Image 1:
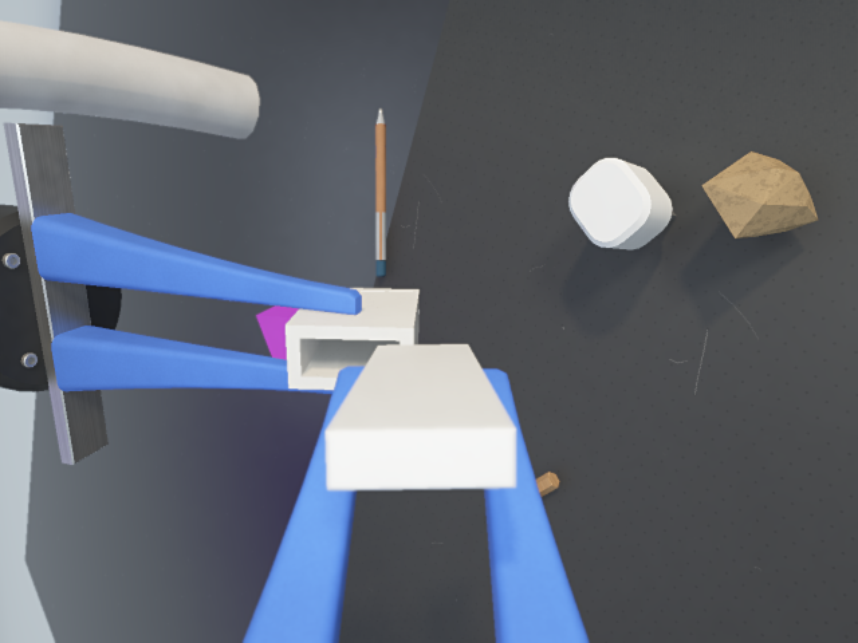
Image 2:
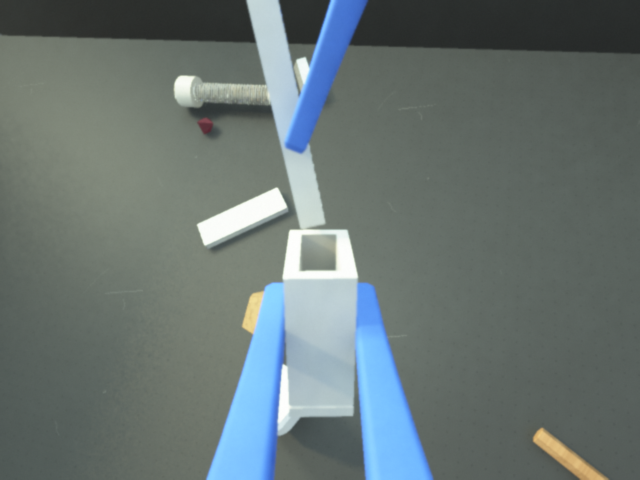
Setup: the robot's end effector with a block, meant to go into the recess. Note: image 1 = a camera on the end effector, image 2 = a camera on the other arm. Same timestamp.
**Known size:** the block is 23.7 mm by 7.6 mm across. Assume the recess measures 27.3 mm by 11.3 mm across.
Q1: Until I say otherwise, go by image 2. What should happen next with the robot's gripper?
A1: Swing the block's rear end 11 deg to the right, pivoting on its tip. Move the block 2 mm to the right and 20 mm nearer to the camera. Then slide it straight in.
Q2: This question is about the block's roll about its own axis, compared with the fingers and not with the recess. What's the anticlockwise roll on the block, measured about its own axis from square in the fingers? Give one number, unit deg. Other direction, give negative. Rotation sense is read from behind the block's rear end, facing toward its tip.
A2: 2
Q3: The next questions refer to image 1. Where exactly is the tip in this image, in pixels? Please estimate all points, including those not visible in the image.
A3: (423, 358)
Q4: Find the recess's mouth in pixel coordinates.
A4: (350, 358)
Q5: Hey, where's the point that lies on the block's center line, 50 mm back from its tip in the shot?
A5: (422, 402)
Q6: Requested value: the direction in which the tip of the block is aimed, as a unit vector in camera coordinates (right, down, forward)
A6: [-0.01, -0.09, 1.00]
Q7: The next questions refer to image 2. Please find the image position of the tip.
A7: (312, 216)
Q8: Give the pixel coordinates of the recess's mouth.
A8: (319, 250)
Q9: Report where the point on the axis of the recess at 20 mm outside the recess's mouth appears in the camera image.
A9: (318, 182)
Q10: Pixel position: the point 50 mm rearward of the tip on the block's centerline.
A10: (275, 53)
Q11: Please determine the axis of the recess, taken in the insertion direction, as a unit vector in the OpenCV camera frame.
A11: [0.00, 0.93, 0.37]
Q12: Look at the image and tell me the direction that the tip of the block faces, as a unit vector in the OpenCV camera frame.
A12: [0.20, 0.92, 0.34]
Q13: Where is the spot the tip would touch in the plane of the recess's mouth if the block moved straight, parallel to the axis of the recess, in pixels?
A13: (312, 227)
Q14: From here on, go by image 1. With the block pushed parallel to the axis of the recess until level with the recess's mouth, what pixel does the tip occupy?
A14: (423, 353)
